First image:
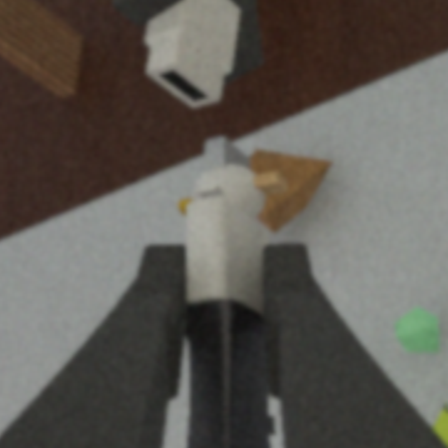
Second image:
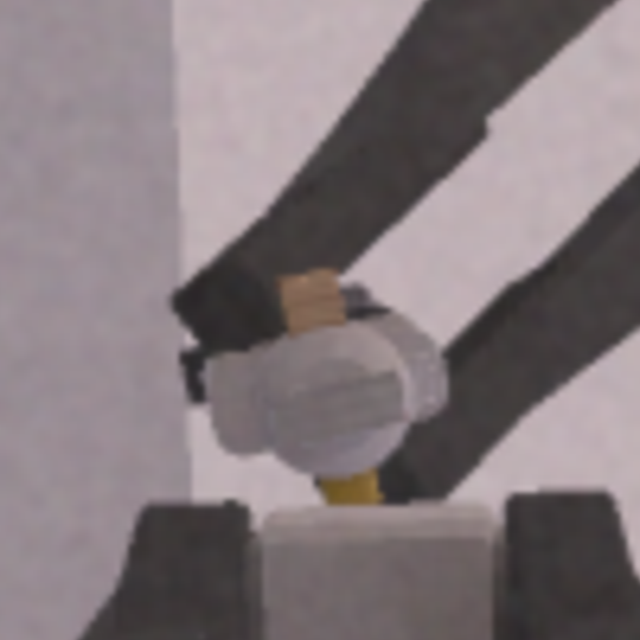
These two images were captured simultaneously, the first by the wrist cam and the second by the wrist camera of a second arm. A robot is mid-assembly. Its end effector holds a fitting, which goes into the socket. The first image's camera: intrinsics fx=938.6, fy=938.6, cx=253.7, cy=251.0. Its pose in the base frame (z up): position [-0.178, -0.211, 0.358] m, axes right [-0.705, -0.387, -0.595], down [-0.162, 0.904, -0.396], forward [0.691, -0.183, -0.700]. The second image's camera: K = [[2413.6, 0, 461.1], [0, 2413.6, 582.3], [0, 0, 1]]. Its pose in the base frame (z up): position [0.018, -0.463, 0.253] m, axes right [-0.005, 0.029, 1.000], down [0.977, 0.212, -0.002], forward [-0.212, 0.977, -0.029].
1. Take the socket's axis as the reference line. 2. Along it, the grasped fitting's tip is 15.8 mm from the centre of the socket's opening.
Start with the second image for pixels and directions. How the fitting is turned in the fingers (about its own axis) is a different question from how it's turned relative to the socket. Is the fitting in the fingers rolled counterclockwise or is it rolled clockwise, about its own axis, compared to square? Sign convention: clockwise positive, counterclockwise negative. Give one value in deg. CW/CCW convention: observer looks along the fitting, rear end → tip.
-27

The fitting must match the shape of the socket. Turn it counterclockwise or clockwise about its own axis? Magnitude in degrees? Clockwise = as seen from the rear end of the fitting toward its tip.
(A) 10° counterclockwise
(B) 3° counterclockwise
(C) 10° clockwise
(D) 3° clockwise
A

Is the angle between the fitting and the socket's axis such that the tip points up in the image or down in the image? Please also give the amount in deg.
Down, 5°

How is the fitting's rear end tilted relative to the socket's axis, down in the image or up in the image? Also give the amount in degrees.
Up, 5°

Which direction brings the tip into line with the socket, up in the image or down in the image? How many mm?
Down, 11.7 mm

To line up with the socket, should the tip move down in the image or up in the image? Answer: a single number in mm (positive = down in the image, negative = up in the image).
11.7

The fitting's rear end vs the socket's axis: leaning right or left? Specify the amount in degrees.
Left, 6°
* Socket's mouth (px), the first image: (184,86)
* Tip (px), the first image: (228,149)
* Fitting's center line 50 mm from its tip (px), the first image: (229,397)
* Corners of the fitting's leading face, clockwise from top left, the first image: (207,140), (224,136), (249,157), (233,161)
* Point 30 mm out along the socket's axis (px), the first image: (163,215)
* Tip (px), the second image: (339,413)
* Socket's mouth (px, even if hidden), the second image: (382,565)
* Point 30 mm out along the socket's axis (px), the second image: (385,532)
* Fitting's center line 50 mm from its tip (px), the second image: (305,356)
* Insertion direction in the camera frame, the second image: [0.02, 0.11, -0.99]
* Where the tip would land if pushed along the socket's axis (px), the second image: (334,420)
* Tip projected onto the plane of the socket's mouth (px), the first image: (238,81)

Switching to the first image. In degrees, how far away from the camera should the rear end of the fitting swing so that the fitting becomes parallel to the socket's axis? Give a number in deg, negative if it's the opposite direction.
-1
